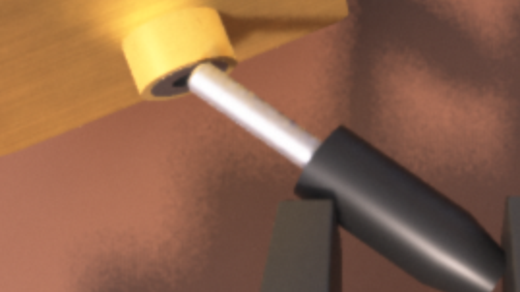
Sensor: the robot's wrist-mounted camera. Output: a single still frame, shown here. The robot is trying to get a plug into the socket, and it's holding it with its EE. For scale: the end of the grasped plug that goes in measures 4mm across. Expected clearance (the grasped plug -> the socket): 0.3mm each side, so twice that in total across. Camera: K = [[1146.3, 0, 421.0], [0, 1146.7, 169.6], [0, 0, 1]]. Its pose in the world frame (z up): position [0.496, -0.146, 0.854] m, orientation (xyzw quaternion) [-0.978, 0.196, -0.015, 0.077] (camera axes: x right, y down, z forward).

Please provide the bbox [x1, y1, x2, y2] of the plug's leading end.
[188, 64, 203, 83]

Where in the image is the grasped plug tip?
(195, 73)

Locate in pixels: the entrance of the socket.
(189, 79)

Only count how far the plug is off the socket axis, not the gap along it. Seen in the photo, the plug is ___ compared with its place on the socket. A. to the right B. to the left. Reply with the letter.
A

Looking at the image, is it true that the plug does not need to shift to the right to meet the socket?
Yes

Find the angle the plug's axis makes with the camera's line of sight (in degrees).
73°

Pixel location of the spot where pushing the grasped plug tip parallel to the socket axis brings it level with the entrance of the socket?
(189, 58)

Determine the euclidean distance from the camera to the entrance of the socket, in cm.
14.7 cm

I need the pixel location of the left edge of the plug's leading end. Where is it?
(188, 82)

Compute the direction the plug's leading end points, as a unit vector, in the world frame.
[-0.54, 0.84, 0.00]

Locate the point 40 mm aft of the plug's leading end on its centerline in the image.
(473, 267)

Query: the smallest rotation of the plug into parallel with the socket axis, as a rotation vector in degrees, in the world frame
[0, 0, -32]

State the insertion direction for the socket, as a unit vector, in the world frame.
[0.00, 1.00, 0.00]

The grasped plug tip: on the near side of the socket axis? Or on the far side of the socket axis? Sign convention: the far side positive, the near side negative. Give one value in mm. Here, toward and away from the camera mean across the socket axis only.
-7.7

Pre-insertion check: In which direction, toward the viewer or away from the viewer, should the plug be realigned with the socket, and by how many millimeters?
Away from the viewer, 7.7 mm

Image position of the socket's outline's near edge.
(187, 73)

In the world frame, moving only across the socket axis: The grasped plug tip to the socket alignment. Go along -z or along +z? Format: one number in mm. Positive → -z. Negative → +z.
+7.6

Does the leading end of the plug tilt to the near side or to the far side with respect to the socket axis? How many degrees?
Far side, 4°

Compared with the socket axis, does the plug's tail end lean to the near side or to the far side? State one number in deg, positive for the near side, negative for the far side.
+4

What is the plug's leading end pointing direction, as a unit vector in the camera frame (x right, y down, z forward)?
[-0.82, -0.57, 0.09]

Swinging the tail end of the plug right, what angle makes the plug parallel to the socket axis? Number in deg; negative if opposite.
-32

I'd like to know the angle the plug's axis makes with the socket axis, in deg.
32°
